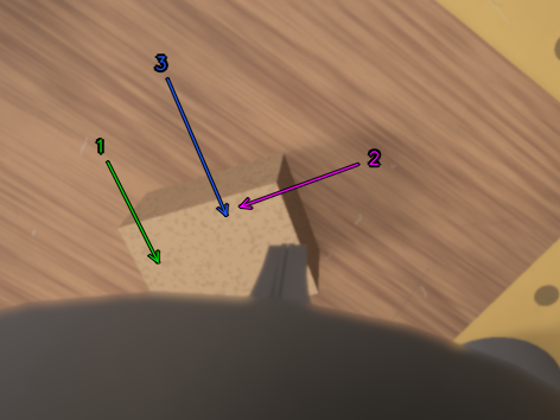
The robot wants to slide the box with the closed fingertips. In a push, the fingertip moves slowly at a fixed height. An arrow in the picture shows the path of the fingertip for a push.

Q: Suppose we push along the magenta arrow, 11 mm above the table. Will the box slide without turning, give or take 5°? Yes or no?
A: No
